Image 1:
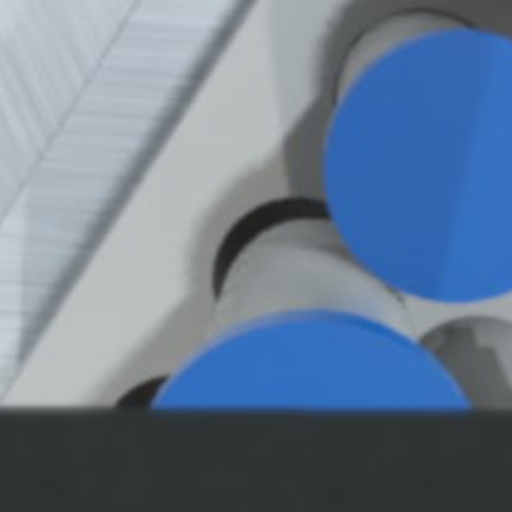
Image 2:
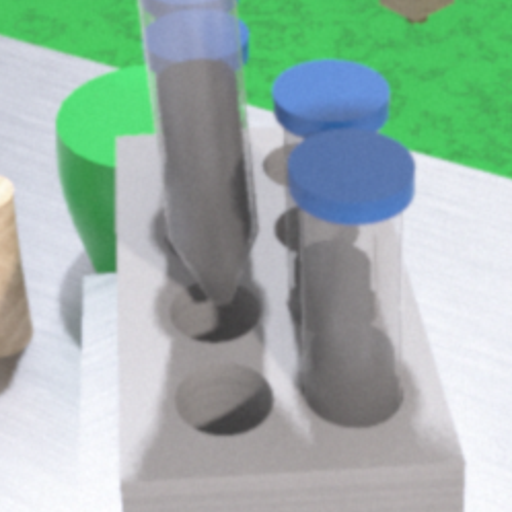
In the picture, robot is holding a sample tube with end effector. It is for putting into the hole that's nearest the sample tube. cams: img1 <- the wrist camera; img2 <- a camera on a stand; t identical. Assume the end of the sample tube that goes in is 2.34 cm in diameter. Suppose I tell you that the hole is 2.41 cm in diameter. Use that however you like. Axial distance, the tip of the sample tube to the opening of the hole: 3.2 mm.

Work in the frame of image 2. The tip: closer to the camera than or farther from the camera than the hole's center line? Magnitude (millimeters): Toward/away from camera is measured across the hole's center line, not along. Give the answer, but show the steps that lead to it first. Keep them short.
Image 2: tip at (221, 298), hole at (215, 310)
Image 1: tip at (311, 286), hole at (296, 280)
Let g be the gap along the axis, d the offset away from image 2's camera, and s the offset to the right in image 2
s ≈ 1.8 mm
In image 2 it looks 3.1 mm out along the axis: 0.76 g + 0.66 d = 3.1
In image 1 it looks 0.8 mm out along the axis: 0.21 g - 0.81 d + 0.55 s = 0.8
Solving: g = 3.2 mm, d = 1.1 mm
Answer: 1.1 mm farther
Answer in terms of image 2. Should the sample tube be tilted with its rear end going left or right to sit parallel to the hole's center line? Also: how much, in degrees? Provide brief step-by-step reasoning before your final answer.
Tip at (221, 298)
50 mm back along its center line: (202, 132)
If it were straight, that would be at (212, 138)
The difference has a component of 9.9 px left
At about 4.01 px/mm, that's 9.9 / 4.01 = 2.5 mm
Its rear end leans asin(2.5 / 50) = 3° that way, so its tip points right
Answer: 3° right
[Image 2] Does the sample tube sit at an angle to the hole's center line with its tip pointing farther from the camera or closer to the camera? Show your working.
Tip at (221, 298)
50 mm back along its center line: (202, 132)
If it were straight, that would be at (212, 138)
The difference has a component of 7.1 px farther from the camera
At about 2.27 px/mm, that's 7.1 / 2.27 = 3.1 mm
Its rear end leans asin(3.1 / 50) = 4° that way, so its tip points closer to the camera
Answer: closer
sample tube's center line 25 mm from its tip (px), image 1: (311, 313)
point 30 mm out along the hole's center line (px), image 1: (295, 331)
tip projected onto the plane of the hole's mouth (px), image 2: (221, 307)
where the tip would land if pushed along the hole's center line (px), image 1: (311, 281)
